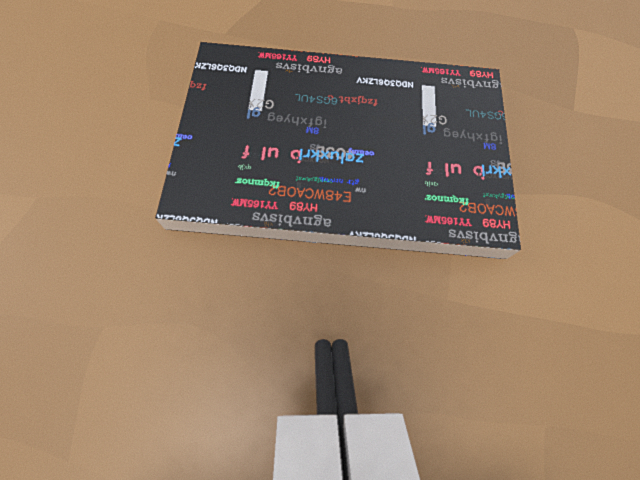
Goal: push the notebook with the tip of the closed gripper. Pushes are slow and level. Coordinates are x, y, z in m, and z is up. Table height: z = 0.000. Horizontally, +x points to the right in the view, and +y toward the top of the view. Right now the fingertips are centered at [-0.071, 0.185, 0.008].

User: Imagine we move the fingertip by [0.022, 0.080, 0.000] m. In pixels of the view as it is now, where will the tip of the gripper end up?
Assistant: [379, 161]

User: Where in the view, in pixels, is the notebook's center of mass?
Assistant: [343, 143]

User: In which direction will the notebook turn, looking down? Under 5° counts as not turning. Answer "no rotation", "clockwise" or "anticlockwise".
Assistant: anticlockwise

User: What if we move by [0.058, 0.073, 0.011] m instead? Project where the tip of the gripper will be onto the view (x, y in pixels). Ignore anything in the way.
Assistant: [469, 163]

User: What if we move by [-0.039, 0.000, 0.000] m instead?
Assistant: [224, 346]

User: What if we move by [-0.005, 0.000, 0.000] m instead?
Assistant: [318, 346]

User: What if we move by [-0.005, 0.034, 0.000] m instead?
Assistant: [318, 259]

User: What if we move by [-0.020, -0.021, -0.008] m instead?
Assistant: [274, 409]
